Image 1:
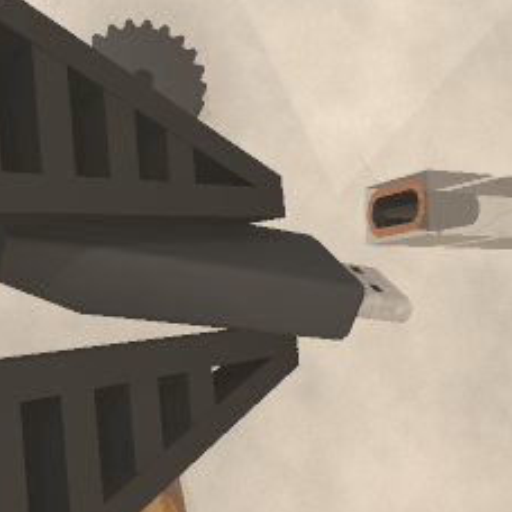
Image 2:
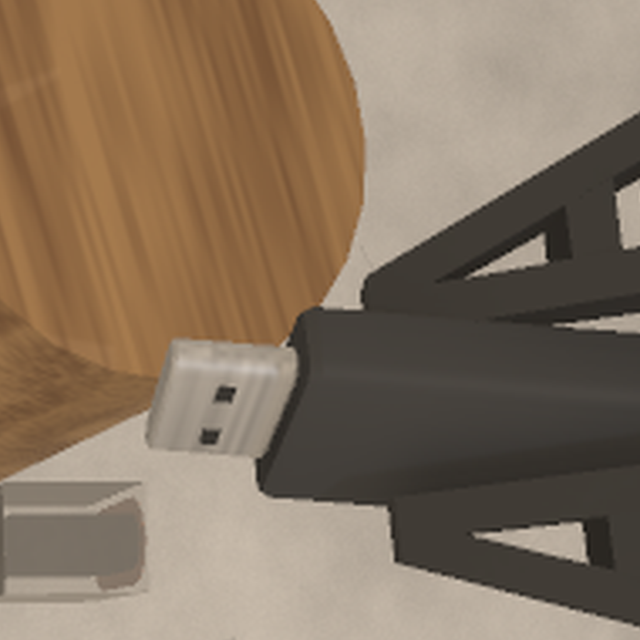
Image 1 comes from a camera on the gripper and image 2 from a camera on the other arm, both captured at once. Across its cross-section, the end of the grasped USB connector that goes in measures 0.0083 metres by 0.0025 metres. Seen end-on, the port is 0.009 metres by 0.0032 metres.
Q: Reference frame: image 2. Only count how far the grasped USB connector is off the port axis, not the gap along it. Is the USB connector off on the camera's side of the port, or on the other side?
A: the camera's side
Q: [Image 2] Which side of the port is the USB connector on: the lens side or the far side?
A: the lens side
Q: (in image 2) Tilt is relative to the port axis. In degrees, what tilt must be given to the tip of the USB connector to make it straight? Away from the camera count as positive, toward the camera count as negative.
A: -8.0°
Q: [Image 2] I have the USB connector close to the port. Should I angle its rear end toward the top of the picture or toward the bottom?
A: Top
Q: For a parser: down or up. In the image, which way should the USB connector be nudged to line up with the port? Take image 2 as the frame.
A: down
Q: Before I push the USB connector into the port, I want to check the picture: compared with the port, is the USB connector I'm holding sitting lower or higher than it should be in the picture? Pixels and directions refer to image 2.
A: higher
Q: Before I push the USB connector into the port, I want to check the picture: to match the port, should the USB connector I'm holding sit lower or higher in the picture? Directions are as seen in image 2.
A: lower
